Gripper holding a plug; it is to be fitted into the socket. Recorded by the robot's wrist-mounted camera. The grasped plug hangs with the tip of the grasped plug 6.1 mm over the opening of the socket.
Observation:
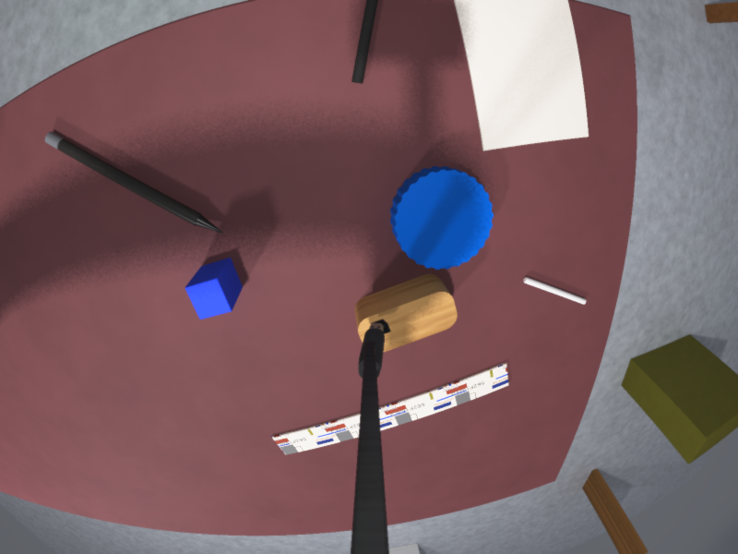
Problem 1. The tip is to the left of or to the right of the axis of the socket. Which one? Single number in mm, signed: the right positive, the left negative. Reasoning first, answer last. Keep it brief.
Tip at (376, 328), socket at (379, 328)
Gap along the axis ≈ 6.1 mm
Pushed straight in, it lands at (374, 323)
Its miss has a component of 3.2 px to the left
Scale that way ≈ 1.74 px/mm
Offset = 3.2 / 1.74 = 1.8 mm
=> -1.8

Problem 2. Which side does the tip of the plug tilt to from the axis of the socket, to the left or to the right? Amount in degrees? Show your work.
Tip at (376, 328)
10 mm back along its center line: (374, 336)
If it were straight, that would be at (378, 338)
The difference has a component of 3.0 px to the left
At about 1.87 px/mm, that's 3.0 / 1.87 = 1.6 mm
Its back end leans asin(1.6 / 10) = 9° that way, so its tip points to the right
=> Right, 9°

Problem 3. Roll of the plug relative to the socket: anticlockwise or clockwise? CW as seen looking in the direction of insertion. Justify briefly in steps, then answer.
Across its tip, its midline runs from (369, 328) to (383, 329)
Matched to the socket, that would run from (369, 330) to (383, 326)
So it's rolled about 19° clockwise
=> Clockwise

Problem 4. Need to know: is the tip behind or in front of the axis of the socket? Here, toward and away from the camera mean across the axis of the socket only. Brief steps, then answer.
Tip at (376, 328), socket at (379, 328)
Gap along the axis ≈ 6.1 mm
Pushed straight in, it lands at (374, 323)
Its miss has a component of 5.9 px toward the viewer
Scale that way ≈ 1.45 px/mm
Offset = 5.9 / 1.45 = 4.1 mm
=> In front

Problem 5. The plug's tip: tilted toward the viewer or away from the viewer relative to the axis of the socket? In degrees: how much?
Away, 11°

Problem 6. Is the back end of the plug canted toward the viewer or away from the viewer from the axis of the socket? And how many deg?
Toward, 11°

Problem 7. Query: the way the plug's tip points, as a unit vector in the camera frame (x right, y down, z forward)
[0.09, -0.27, 0.96]

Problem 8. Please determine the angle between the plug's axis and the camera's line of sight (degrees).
24°

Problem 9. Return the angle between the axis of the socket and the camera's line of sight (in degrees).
34°

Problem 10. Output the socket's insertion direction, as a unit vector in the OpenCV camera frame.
[-0.11, -0.41, 0.91]
